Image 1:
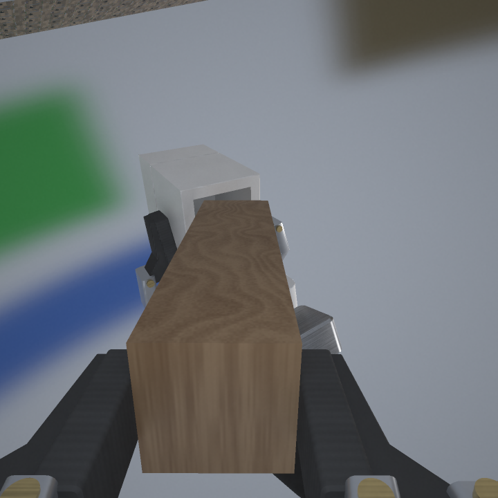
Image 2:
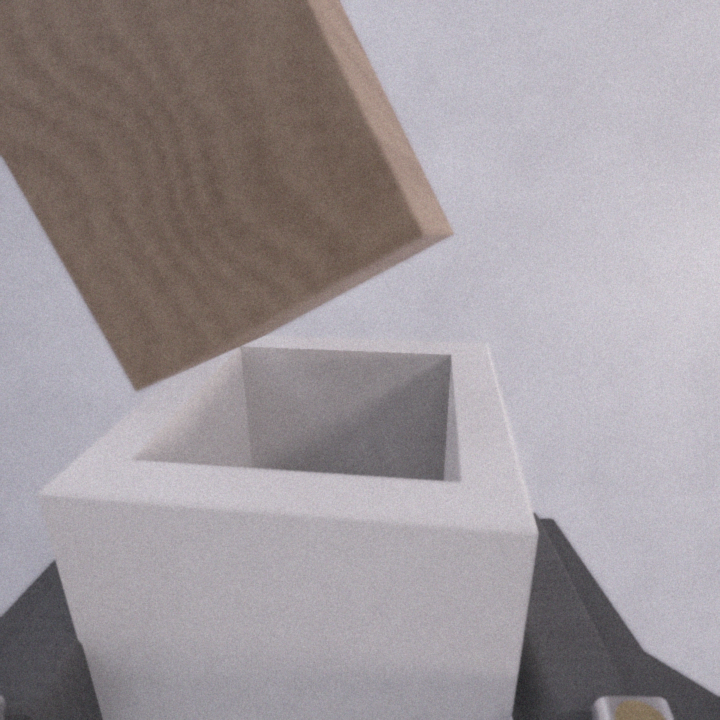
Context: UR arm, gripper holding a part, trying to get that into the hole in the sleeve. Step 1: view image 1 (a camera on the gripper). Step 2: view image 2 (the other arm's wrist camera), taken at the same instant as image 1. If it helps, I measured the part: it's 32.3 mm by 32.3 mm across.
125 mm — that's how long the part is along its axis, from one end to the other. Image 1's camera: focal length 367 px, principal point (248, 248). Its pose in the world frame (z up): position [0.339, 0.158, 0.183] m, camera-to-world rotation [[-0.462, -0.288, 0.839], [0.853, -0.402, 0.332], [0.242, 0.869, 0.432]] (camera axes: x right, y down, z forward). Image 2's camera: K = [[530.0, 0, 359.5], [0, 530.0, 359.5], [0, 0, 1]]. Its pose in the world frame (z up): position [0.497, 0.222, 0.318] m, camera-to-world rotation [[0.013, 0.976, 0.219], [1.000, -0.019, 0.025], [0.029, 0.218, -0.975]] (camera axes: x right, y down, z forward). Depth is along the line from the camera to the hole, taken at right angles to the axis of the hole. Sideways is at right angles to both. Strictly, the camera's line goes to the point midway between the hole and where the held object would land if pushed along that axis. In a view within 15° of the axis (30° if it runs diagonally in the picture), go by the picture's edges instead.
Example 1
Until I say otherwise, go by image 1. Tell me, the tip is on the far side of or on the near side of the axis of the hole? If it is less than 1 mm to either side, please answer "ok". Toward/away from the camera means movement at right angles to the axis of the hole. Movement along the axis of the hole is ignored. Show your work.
Image 1: tip at (236, 230), hole at (224, 221)
Image 2: tip at (320, 300), hole at (322, 397)
Let g be the gap along the axis, d the offset away from image 1's camera, and s the offset downward in image 1
s ≈ -0.2 mm
In image 1 it looks 7.5 mm out along the axis: 0.58 g + 0.82 d = 7.5
In image 2 it looks 11.4 mm out along the axis: 0.9 g - 0.38 d - 0.21 s = 11.4
Solving: g = 12.7 mm, d = 0.2 mm
Answer: ok
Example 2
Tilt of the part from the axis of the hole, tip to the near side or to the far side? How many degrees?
far side, 28°
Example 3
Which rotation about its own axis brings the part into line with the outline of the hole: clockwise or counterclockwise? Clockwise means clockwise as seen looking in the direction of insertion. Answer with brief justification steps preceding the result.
Across its tip, its midline runs from (205, 230) to (267, 231)
Matched to the hole, that would run from (205, 233) to (267, 228)
So it's rolled about 5° clockwise
Answer: counterclockwise
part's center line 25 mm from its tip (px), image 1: (234, 246)
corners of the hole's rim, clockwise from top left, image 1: (193, 199), (250, 186), (252, 240), (199, 256)
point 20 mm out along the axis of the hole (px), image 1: (242, 236)
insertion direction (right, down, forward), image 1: [-0.50, -0.42, 0.76]
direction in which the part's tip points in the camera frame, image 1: [0.00, -0.33, 0.94]
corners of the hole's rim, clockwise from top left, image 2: (240, 346), (451, 354), (461, 482), (130, 460)
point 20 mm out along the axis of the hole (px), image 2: (316, 238)
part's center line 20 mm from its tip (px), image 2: (239, 145)
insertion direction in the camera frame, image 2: [0.01, 0.93, 0.37]
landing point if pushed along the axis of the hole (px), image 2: (324, 397)
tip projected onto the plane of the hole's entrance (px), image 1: (225, 221)
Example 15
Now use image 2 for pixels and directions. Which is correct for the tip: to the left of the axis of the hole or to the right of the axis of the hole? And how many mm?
right, 0.2 mm
